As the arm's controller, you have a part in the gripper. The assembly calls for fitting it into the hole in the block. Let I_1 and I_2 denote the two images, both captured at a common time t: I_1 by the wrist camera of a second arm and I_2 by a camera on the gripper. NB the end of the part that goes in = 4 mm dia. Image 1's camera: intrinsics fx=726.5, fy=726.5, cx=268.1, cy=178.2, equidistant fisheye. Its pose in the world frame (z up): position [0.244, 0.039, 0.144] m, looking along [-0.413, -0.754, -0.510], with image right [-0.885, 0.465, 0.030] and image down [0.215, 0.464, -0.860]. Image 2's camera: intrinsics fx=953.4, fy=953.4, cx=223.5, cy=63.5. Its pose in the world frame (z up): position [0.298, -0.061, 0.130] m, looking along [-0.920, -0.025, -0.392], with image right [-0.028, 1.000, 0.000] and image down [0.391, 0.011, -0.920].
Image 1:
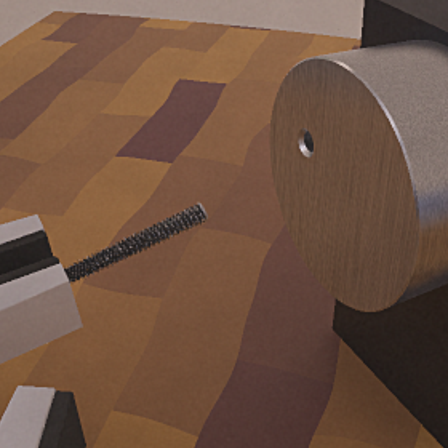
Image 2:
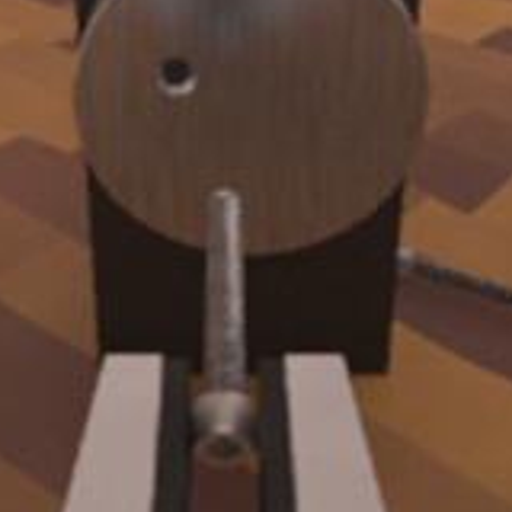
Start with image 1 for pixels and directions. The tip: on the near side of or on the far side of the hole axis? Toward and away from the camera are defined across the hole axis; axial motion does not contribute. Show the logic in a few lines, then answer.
Image 1: tip at x=203, y=211, hole at x=305, y=142
Image 2: tip at x=225, y=202, hole at x=176, y=75
Let g be the gap along the axis, d the offset away from image 1's camera, and s the offset downward in image 1
s ≈ 7.9 mm
In image 1 it looks 21.1 mm out along the axis: 0.87 g + 0.49 d - 0.02 s = 21.1
In image 2 it looks 7.5 mm across the axis (right is positive): -0.75 d + 0.66 s = 7.5
Solving: g = 26.2 mm, d = -3.0 mm
=> near side
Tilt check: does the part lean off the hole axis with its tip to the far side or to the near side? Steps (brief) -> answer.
If it were straight, the part would be seen about 70° from end-on
It's seen about 78° from end-on
Its rear end leans 78 - 70 = 8° to the far side, so its tip points to the near side
=> near side
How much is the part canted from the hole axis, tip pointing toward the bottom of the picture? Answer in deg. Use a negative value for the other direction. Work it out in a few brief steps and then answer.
Tip at x=203, y=211
20 mm back along its center line: x=105, y=258
If it were straight, that would be at x=100, y=239
The difference has a component of 20.2 px toward the bottom of the picture
At about 5.67 px/mm, that's 20.2 / 5.67 = 3.6 mm
Its rear end leans asin(3.6 / 20) = 10° that way, so its tip points toward the top of the picture
=> -10
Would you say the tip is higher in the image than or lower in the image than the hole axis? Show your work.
Tip at x=203, y=211, hole at x=305, y=142
Gap along the axis ≈ 26.1 mm
Pushed straight in, it lands at x=323, y=179
Its miss has a component of 39.6 px toward the bottom of the picture
Scale that way ≈ 4.99 px/mm
Offset = 39.6 / 4.99 = 7.9 mm
=> lower
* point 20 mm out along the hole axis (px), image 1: x=216, y=164
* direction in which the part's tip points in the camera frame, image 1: [0.86, -0.41, 0.31]
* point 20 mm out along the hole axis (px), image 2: x=168, y=141
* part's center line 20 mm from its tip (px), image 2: x=224, y=340
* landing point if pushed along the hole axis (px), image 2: x=225, y=106
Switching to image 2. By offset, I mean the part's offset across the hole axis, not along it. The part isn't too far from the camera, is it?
Yes, it is.
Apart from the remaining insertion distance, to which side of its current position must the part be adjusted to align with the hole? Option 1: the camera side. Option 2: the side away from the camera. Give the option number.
1
